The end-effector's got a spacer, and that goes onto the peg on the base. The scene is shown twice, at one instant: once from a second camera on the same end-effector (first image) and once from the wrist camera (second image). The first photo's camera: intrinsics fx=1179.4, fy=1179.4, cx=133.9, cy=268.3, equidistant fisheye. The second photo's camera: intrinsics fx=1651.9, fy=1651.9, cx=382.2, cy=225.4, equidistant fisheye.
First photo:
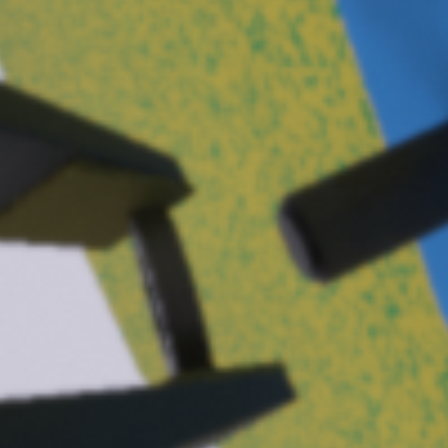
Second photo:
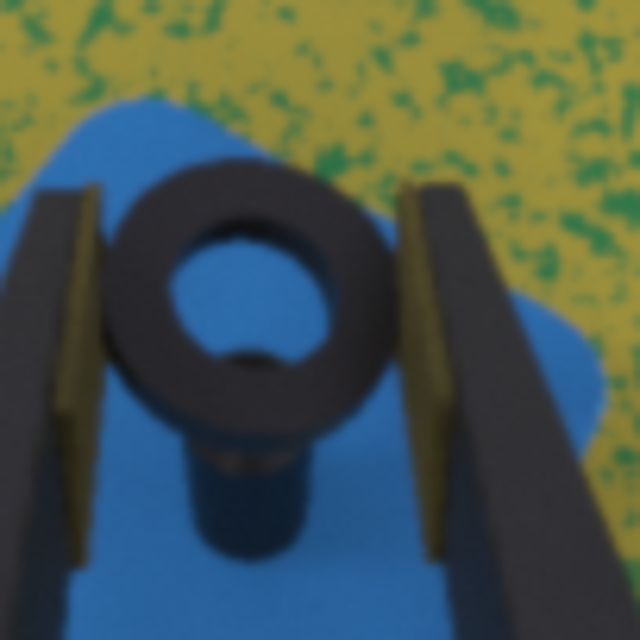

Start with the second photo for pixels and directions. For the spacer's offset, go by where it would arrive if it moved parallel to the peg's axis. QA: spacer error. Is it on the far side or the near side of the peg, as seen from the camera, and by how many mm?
Far side, 2 mm

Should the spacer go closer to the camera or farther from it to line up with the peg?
Closer

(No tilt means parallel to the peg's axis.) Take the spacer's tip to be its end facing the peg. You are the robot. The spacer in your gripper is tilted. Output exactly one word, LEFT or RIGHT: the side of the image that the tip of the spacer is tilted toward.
LEFT

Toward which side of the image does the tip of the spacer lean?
Left
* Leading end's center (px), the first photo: (189, 297)
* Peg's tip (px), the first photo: (293, 245)
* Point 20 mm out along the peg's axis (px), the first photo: (148, 313)
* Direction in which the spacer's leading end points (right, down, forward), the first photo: [0.96, -0.26, 0.05]
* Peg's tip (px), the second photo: (247, 404)
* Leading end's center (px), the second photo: (246, 314)
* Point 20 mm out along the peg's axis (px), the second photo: (246, 305)
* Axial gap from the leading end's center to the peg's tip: 14 mm
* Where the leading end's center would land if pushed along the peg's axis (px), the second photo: (247, 384)
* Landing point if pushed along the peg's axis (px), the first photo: (291, 249)

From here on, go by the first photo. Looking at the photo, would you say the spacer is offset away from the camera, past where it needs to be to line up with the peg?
Yes

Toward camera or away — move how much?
2 mm toward the camera.

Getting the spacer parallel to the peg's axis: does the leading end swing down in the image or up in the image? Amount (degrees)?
10° up

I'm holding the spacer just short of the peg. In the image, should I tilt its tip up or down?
Up
